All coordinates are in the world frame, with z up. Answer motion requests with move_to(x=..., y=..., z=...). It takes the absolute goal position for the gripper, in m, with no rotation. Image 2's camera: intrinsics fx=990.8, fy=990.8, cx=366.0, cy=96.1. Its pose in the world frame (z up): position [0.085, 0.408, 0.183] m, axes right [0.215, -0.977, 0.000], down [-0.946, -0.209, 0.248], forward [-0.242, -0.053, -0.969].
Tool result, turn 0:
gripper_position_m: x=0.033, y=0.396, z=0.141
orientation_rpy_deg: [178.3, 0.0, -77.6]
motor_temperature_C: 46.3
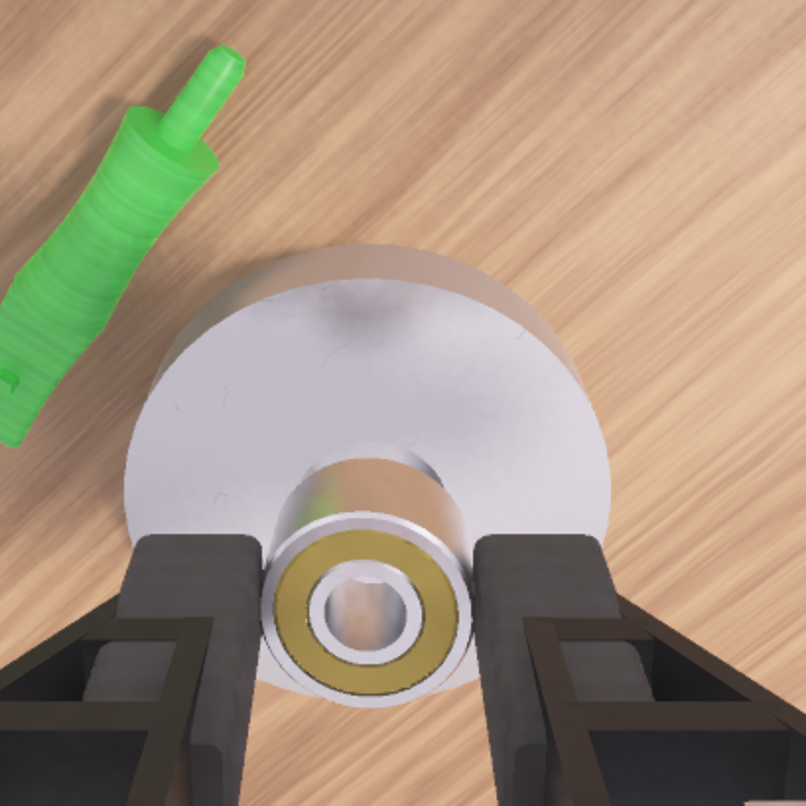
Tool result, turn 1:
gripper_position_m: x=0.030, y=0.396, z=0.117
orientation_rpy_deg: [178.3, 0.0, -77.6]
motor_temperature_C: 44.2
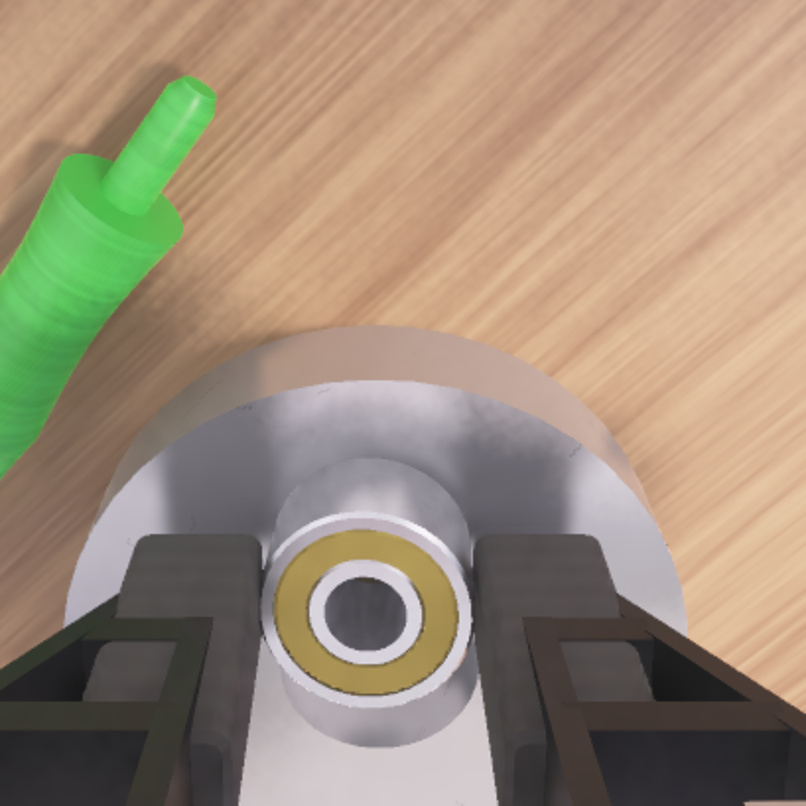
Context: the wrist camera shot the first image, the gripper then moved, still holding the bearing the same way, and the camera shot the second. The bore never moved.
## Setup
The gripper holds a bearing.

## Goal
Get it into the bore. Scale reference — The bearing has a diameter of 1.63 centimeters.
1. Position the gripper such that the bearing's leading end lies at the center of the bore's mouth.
move_to(x=0.018, y=0.393, z=0.116)
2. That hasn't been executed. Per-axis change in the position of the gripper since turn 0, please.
x=-0.003, y=0.000, z=-0.024
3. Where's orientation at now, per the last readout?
[178.3, 0.0, -77.6]
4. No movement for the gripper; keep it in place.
move_to(x=0.030, y=0.396, z=0.117)
